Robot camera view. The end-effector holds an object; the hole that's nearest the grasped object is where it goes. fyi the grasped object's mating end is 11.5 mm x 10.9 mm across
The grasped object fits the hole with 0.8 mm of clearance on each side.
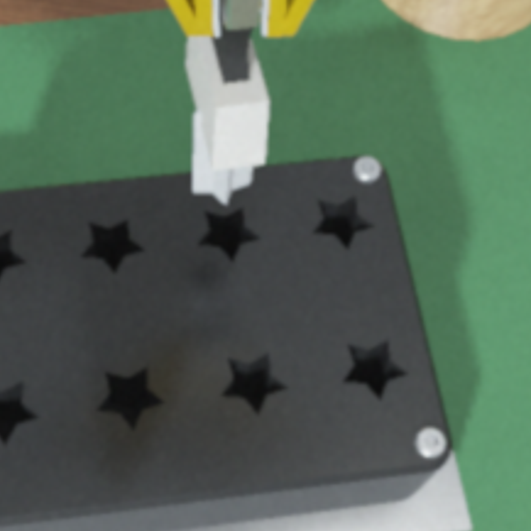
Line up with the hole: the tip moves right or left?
right
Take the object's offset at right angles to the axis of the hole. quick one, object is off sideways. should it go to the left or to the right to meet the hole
to the right
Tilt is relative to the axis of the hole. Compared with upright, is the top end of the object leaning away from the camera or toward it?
away
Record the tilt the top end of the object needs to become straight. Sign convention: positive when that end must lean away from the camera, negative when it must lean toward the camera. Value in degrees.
-3.9°
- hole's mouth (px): (227, 232)
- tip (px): (219, 180)
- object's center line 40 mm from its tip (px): (230, 23)
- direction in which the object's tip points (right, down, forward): [-0.04, 0.41, 0.91]
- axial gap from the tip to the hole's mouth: 20 mm
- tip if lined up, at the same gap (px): (233, 179)
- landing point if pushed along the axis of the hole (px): (214, 233)
